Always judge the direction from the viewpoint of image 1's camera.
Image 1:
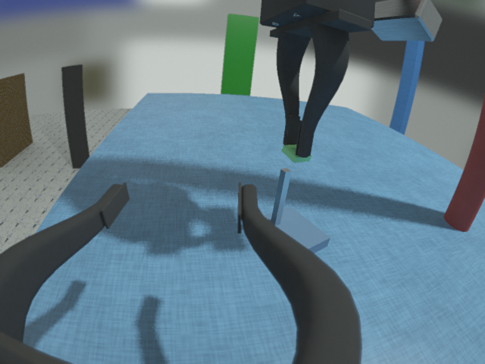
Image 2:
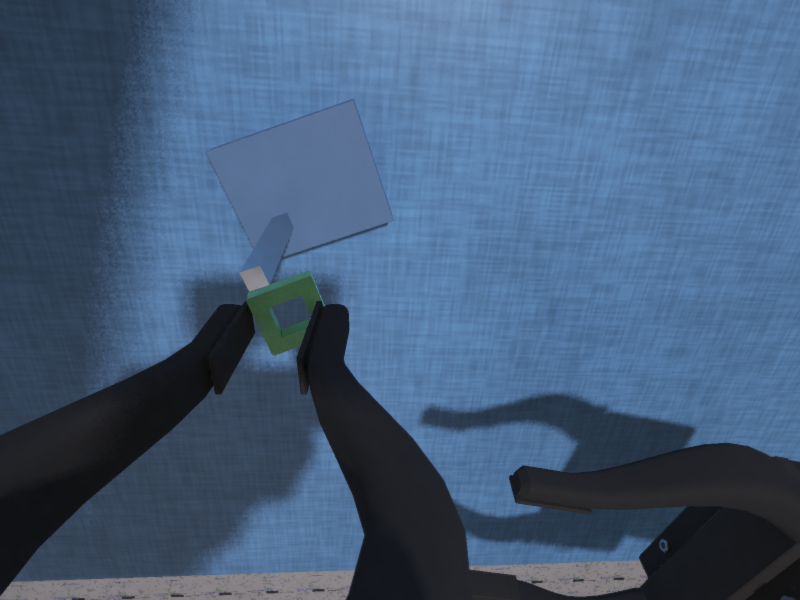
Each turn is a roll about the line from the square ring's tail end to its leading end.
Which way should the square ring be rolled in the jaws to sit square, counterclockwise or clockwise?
clockwise
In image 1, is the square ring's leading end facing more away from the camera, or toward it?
away
